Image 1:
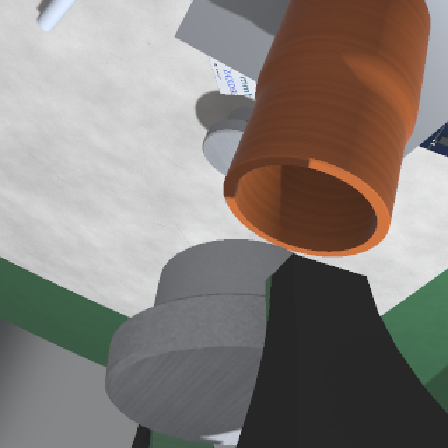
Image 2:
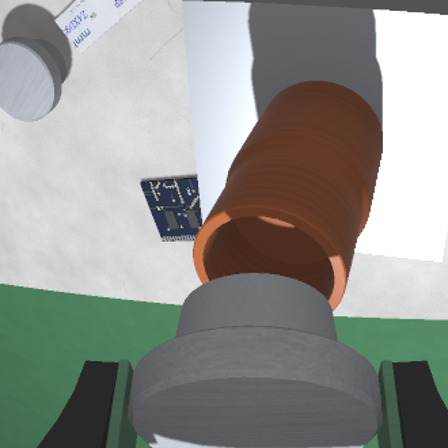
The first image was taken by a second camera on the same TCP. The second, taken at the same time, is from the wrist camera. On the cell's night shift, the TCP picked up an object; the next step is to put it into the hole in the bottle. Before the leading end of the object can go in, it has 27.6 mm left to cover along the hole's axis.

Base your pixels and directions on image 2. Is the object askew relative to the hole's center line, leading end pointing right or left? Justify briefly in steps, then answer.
Leading end at (256, 319)
20 mm back along its center line: (255, 404)
If it were straight, that would be at (228, 391)
The difference has a component of 30.6 px right
At about 5.3 px/mm, that's 30.6 / 5.3 = 5.8 mm
Its rear end leans asin(5.8 / 20) = 17° that way, so its leading end points left
Answer: left
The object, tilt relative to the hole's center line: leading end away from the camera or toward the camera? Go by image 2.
toward
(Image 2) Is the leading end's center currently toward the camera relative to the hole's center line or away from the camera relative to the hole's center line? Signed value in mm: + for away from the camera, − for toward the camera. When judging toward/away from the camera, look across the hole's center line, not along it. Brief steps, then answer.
Image 2: leading end at (256, 319), hole at (267, 272)
Image 1: leading end at (238, 286), hole at (304, 211)
Let g be the gap along the axis, d the offset away from image 2's camera, and s the offset to the right in image 2
s ≈ 1.8 mm
In image 2 it looks 10.0 mm out along the axis: 0.68 g + 0.73 d - 0.01 s = 10.0
In image 1 it looks -8.5 mm across the axis (right is positive): 0.8 d + 0.61 s = -8.5
Solving: g = 27.6 mm, d = -12.0 mm
Answer: -12.0
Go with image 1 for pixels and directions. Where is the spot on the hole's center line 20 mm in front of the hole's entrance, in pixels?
(282, 284)
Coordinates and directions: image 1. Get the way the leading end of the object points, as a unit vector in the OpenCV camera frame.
[-0.01, -0.65, 0.76]
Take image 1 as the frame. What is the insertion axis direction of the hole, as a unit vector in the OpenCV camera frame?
[0.27, -0.72, 0.64]
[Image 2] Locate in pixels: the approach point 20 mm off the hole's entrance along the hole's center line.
(245, 326)
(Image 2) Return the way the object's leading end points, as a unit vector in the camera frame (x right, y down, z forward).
[-0.01, -0.65, 0.76]
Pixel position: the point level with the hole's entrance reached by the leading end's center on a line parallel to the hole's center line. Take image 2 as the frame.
(287, 241)
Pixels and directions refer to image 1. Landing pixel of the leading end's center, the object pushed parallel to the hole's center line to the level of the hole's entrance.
(274, 181)
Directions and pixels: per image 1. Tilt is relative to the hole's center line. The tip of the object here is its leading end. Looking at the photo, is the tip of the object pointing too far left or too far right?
It's pointing too far left.
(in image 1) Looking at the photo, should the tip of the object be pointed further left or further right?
It should be pointed further right.
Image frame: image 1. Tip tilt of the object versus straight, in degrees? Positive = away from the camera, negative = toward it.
+10°
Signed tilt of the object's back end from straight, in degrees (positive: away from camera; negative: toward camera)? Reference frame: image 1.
-10°
